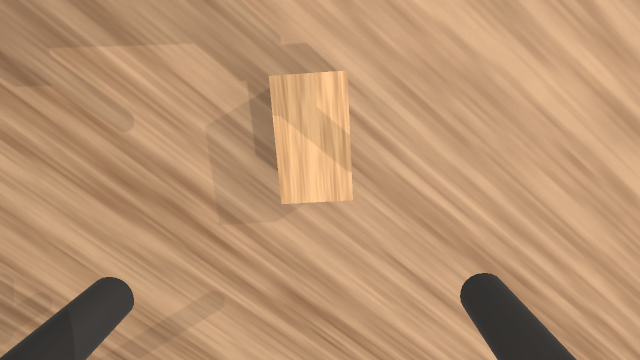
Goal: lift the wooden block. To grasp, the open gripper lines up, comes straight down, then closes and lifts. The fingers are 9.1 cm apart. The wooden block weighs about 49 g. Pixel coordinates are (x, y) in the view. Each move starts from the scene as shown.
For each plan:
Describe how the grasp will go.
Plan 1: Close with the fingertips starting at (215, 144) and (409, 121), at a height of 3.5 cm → It's held firmly, and lifts cleanly.
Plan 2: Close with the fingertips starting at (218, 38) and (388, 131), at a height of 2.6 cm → It slips out as the fingers close.
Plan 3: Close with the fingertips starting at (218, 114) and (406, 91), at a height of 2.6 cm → It's held firmly, and lifts cleanly.
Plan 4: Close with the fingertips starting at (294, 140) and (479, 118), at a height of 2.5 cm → A finger hits the wooden block on the way in.
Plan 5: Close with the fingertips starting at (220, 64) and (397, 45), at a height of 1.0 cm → The fingers miss it, and close on air.
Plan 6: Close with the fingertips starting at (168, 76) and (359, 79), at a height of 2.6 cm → It slips out as the fingers close.
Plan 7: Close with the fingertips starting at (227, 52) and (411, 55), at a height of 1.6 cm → The fingers miss it, and close on air.
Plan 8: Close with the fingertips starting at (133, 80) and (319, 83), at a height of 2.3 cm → A finger hits the wooden block on the way in.
